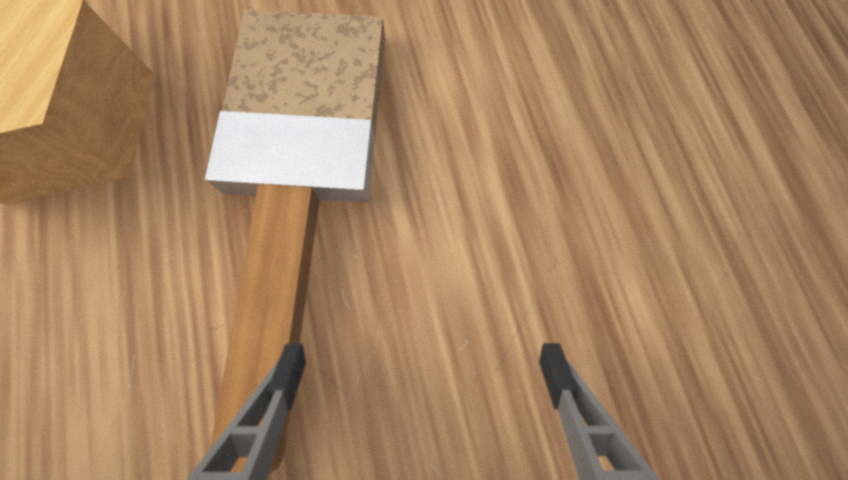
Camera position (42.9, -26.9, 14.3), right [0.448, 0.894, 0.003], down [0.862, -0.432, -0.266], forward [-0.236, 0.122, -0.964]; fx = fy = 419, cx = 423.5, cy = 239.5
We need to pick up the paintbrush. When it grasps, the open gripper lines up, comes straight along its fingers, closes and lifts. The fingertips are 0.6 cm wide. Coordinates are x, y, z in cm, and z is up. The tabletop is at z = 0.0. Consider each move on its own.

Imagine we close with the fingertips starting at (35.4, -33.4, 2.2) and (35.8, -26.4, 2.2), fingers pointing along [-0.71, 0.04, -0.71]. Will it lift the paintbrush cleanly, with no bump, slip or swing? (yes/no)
no

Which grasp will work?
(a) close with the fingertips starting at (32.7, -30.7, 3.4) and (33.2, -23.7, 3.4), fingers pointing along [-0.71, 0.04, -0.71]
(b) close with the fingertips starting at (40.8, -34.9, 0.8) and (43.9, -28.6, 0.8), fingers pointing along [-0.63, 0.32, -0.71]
(b)
